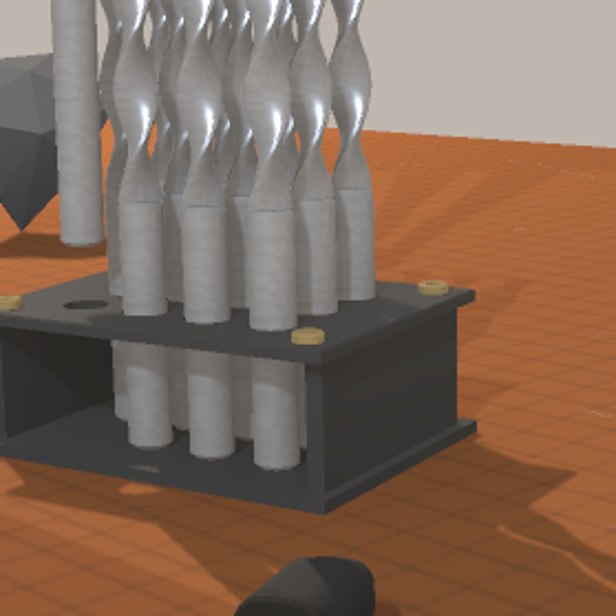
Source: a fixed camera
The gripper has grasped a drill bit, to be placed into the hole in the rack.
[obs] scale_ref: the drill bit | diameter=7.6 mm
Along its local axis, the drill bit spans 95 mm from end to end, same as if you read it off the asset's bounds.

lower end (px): (83, 243)
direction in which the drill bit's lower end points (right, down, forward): [0.03, 0.97, 0.25]
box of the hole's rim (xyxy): [63, 300, 109, 309]
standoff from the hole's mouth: 11 mm
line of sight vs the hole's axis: 78 degrees
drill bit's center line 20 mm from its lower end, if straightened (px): (77, 129)
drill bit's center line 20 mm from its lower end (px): (78, 129)
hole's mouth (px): (86, 304)
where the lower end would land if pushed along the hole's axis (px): (86, 304)
